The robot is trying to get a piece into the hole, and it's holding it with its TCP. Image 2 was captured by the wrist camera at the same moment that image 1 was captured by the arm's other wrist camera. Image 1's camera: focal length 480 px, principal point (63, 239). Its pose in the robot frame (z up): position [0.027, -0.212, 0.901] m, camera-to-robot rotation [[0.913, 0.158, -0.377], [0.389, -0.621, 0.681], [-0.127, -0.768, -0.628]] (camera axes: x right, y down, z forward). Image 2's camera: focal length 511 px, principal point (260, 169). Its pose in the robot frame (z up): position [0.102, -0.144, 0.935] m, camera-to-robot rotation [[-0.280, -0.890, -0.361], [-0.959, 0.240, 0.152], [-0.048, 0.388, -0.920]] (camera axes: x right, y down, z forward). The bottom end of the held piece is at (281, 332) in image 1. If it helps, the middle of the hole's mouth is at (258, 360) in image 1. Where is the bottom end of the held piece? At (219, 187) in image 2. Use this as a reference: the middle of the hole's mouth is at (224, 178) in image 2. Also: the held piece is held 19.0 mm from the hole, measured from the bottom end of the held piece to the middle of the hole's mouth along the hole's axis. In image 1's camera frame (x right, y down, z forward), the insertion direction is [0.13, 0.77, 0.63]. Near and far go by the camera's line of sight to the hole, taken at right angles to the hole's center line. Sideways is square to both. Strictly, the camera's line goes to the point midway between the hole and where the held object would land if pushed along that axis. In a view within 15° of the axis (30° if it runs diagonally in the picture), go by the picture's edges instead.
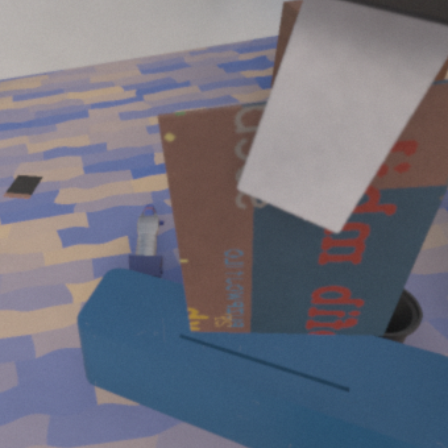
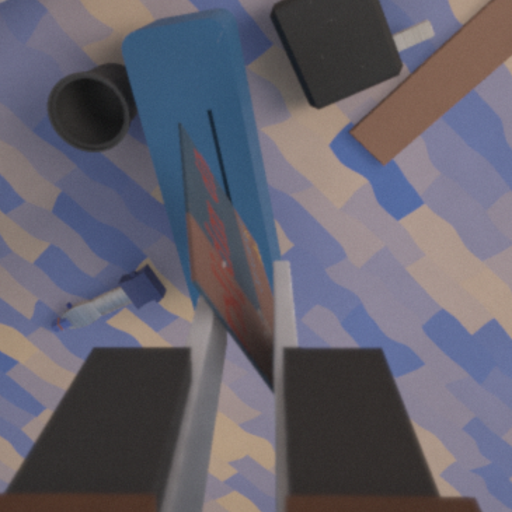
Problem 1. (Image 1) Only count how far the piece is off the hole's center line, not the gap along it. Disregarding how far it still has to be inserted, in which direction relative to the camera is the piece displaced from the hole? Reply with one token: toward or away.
toward

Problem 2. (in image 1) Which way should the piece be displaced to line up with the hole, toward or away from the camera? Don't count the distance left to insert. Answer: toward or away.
away

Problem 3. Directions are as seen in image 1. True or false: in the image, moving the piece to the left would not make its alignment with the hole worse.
True

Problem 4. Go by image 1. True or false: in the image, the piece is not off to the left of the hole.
True

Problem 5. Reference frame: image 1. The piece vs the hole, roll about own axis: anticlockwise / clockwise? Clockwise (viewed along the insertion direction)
anticlockwise

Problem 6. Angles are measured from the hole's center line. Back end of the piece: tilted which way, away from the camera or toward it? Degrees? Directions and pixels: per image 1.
Toward the camera, 12.3°

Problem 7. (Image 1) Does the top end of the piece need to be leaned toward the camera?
No

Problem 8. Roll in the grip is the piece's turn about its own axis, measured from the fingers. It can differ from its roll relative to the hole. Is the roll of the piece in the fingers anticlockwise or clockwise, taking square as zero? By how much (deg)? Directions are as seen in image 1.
26.4 degrees anticlockwise

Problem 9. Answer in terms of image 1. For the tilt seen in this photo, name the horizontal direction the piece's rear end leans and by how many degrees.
Left, 3.3°

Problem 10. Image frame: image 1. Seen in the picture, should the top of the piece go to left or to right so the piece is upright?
right
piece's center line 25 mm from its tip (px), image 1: (286, 287)
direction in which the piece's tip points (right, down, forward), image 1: [0.27, 0.63, 0.73]
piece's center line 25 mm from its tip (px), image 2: (228, 222)
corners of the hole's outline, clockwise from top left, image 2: (207, 111), (211, 111), (240, 238), (235, 238)
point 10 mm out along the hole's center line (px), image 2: (221, 189)
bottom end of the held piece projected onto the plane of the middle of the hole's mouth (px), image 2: (225, 166)
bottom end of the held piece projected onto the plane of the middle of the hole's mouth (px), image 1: (272, 369)
